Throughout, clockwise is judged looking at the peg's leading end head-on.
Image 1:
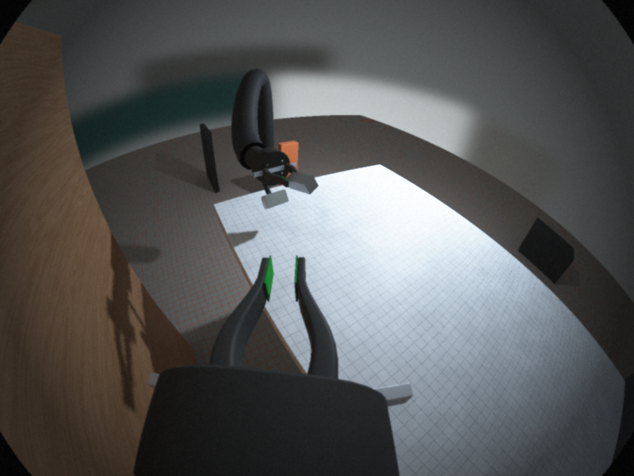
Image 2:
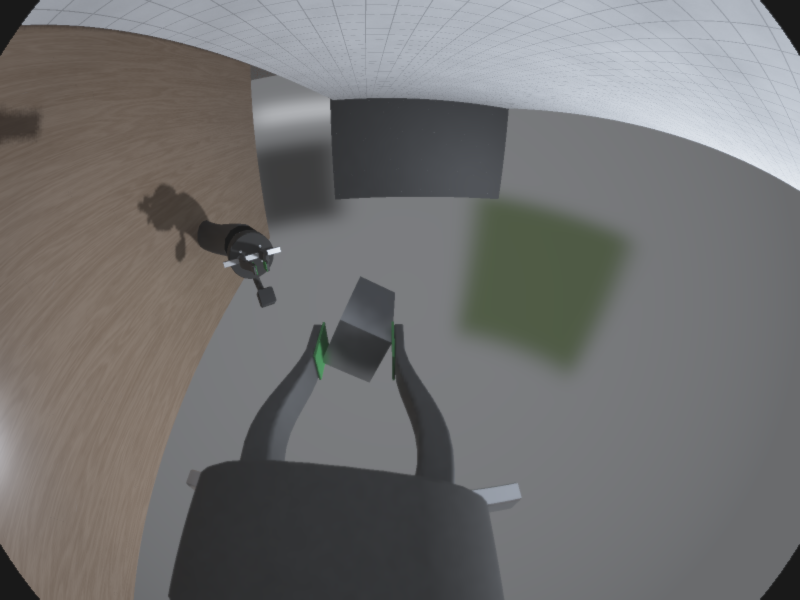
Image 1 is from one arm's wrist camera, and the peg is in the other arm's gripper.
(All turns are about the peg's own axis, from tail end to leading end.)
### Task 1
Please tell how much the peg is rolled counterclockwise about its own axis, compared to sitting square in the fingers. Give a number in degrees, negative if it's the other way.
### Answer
27

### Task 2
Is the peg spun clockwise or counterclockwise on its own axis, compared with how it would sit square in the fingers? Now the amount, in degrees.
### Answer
27° counterclockwise

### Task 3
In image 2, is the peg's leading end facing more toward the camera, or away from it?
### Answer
Away
